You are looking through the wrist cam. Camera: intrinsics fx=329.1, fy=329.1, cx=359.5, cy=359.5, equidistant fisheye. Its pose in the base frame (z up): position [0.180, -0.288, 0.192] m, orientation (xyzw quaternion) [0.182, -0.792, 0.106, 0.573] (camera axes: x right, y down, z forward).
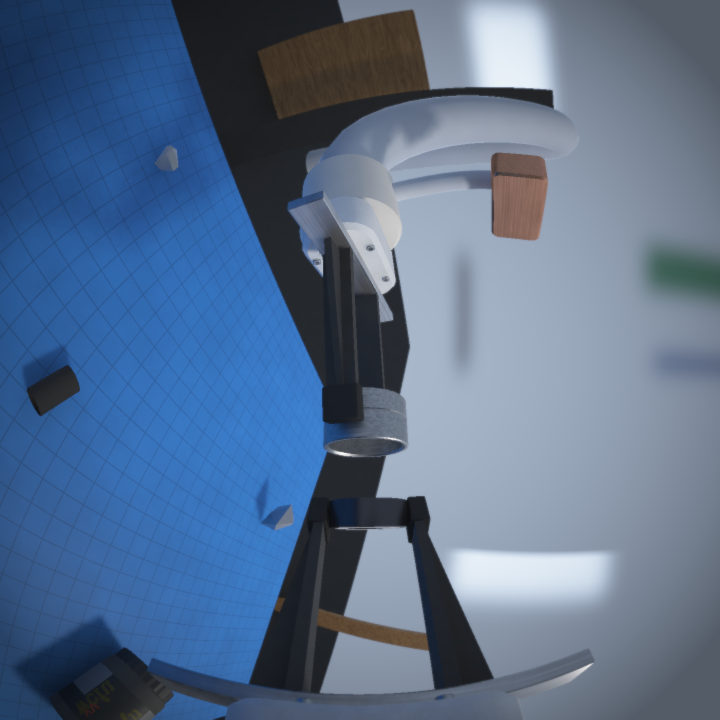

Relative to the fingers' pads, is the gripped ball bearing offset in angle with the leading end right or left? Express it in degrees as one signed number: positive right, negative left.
0
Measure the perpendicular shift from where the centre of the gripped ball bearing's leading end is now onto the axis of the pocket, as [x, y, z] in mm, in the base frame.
[-2.2, 0.4, -1.4]
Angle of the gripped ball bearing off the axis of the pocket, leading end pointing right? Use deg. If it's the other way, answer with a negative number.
0
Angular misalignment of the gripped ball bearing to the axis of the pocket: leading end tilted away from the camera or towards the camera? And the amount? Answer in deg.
away, 3 degrees
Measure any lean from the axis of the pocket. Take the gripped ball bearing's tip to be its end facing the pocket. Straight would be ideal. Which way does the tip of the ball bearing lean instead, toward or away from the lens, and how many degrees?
Away from the lens, 3°
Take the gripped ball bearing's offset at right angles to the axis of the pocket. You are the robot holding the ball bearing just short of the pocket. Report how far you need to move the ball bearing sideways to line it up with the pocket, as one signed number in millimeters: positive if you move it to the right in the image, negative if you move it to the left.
-0.9 mm
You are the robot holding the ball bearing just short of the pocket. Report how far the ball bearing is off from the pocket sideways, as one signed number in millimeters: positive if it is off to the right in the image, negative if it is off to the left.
+0.9 mm
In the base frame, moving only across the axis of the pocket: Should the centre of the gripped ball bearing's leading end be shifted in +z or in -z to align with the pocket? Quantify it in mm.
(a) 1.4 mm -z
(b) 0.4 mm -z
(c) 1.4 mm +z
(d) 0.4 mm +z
a
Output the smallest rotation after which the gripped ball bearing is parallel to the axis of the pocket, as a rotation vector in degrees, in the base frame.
[-1, 0, 2]
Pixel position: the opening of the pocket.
[365, 448]
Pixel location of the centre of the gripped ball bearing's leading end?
[368, 502]
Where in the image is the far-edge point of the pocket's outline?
[365, 456]
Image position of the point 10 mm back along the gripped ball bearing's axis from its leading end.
[368, 523]
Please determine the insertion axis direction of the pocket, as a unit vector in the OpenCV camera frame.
[-0.01, -0.88, 0.48]
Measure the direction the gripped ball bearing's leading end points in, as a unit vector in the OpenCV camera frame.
[0.00, -0.85, 0.52]
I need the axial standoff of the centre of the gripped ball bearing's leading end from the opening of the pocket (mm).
26.9 mm
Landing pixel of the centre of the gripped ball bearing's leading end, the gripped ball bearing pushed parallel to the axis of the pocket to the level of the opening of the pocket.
[367, 447]
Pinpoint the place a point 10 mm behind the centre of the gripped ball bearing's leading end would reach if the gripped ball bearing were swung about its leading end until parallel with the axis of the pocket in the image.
[368, 523]
